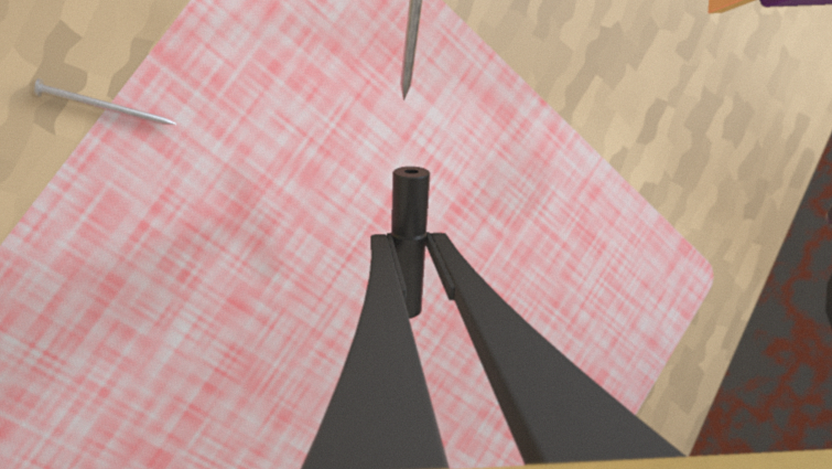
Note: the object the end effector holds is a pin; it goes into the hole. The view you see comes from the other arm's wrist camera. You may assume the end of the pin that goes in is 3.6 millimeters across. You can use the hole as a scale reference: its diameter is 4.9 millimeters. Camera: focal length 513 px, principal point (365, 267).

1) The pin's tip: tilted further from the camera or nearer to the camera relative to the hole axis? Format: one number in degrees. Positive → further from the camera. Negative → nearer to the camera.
18
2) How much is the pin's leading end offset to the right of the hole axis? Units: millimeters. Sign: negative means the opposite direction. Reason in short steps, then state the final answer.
Tip at (403, 99), hole at (411, 171)
Gap along the axis ≈ 22.6 mm
Pushed straight in, it lands at (401, 171)
Its miss has a component of 10.2 px to the left
Scale that way ≈ 3.07 px/mm
Offset = 10.2 / 3.07 = 3.3 mm
=> -3.3
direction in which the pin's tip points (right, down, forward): [-0.06, 0.68, 0.73]
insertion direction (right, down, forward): [0.00, 0.88, 0.48]
